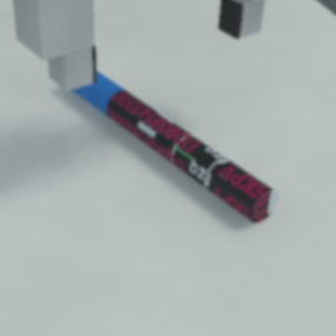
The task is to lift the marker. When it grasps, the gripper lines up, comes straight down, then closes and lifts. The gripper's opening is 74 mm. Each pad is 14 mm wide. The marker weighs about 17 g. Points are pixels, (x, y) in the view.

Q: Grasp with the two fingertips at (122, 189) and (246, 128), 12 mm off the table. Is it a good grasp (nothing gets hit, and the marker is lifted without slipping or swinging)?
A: No.
